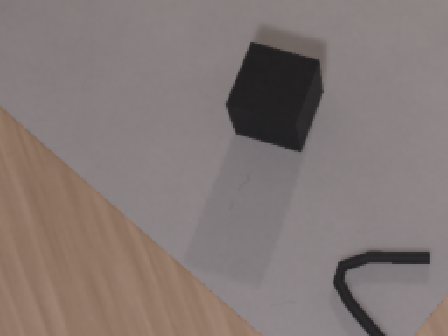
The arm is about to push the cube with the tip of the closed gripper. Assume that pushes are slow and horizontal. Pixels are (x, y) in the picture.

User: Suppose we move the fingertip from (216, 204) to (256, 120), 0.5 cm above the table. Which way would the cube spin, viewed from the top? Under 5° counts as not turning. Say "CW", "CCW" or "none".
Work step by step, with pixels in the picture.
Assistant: In the picture, it goes mostly up.
The center of mass is at (276, 97). Projected to the push's height, it's at (278, 108).
The push's line passes left of the center of mass.
Pushing up, left of the center of mass, turns it clockwise.
Answer: CW
